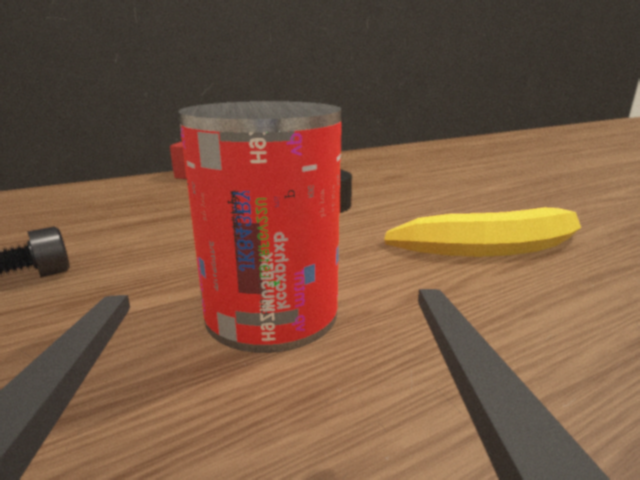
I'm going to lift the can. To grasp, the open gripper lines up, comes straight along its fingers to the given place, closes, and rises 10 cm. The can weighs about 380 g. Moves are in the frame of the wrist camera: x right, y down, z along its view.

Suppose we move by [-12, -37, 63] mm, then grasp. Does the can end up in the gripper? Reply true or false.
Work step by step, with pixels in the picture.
Open fingertips: [161, 207] and [365, 205]
Their height above the table: 64 mm
Way in: clear.
The fingers overlap it by 31 mm from their tips.
Width at the pads: 72 mm
Once gripped, the pads press on it about 5° from head-on.
Weight: about 380 g
Center of mass: [267, 220]
The pads can hold that.
Answer: true
